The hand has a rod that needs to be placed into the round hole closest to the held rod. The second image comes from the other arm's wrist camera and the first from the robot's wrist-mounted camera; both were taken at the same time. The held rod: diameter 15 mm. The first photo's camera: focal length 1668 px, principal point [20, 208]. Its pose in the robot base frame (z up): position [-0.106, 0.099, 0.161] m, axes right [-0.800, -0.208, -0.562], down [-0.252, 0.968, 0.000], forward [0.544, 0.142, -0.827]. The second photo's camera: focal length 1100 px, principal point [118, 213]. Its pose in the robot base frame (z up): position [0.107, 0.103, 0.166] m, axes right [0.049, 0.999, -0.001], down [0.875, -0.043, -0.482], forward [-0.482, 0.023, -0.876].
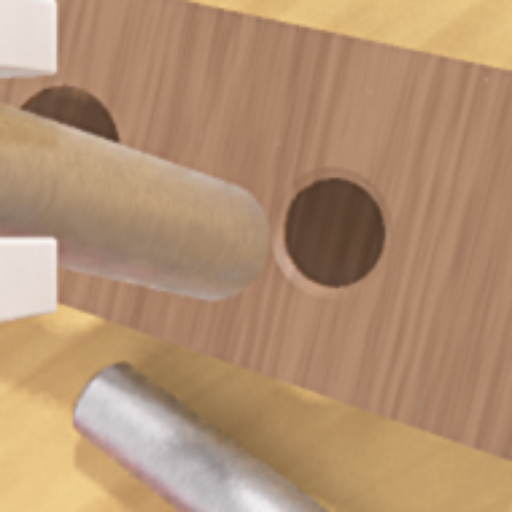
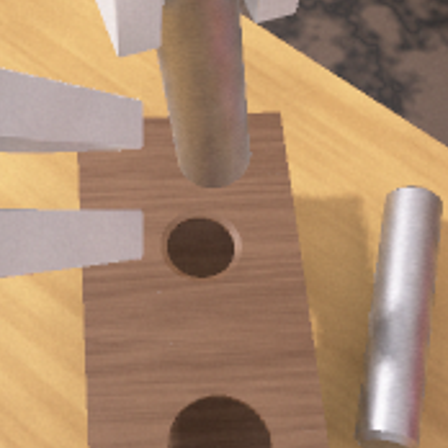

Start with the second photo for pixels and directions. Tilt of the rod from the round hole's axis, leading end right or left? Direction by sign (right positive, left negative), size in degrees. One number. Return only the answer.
8
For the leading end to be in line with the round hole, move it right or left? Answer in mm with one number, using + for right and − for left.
0
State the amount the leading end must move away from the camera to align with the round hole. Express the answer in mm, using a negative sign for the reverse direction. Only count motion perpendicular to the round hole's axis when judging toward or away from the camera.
-1
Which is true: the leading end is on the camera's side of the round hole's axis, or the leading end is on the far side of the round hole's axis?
Far side
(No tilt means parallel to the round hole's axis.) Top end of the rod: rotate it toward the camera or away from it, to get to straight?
Away
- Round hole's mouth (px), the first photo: [330, 233]
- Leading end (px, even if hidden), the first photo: [221, 242]
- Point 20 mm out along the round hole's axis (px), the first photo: [270, 234]
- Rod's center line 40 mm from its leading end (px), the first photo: [49, 193]
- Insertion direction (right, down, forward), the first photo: [0.56, 0.00, 0.83]
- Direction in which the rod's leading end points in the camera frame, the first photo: [0.56, 0.15, 0.81]
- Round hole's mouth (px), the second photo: [201, 245]
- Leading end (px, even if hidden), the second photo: [214, 159]
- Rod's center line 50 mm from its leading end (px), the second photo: [195, 17]
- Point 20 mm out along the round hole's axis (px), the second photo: [206, 204]
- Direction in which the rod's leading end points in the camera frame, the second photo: [0.14, 0.43, 0.89]
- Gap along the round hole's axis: 37 mm
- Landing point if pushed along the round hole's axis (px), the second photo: [202, 240]
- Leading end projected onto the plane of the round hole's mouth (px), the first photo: [337, 238]
